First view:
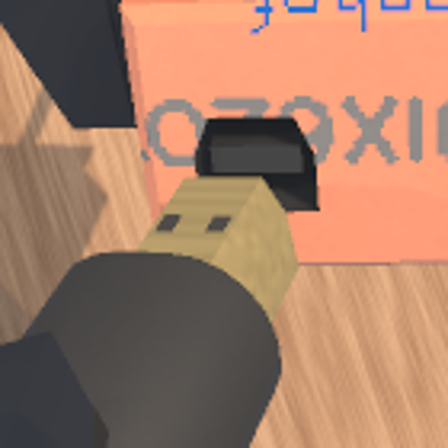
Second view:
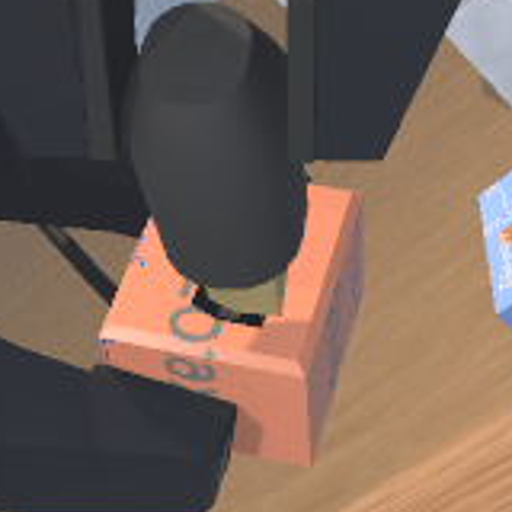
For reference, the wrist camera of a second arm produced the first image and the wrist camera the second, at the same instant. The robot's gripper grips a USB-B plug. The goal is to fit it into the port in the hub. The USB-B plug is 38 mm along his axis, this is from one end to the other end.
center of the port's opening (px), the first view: [255, 165]
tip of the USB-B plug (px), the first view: [235, 220]
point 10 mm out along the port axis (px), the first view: [236, 249]
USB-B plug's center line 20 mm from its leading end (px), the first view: [120, 418]
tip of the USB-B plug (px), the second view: [250, 276]
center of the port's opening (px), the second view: [236, 288]
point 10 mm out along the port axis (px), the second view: [228, 223]
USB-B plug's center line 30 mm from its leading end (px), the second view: [208, 109]
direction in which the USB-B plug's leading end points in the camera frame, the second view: [0.02, 0.41, 0.91]
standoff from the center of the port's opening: 4 mm
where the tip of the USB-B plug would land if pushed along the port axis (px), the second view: [252, 300]
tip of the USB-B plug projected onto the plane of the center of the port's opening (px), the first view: [242, 190]
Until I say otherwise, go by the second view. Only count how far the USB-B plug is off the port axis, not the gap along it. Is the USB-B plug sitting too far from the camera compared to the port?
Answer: No
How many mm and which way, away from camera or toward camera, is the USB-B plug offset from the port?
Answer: 2 mm toward the camera.
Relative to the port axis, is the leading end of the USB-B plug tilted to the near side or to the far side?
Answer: far side
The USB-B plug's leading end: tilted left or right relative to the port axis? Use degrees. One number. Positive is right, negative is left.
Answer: +3.8
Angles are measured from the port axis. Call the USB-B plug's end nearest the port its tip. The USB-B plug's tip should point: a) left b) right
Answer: a
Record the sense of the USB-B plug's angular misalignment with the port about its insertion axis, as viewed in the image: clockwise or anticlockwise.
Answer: anticlockwise
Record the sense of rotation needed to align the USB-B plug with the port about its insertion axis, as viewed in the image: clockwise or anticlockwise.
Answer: clockwise
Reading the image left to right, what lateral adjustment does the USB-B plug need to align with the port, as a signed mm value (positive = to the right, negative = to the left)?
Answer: -1 mm
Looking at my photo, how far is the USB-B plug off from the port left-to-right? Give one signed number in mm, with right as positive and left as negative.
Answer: +1 mm
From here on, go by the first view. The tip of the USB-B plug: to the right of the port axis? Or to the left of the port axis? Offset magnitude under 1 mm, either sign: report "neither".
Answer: neither
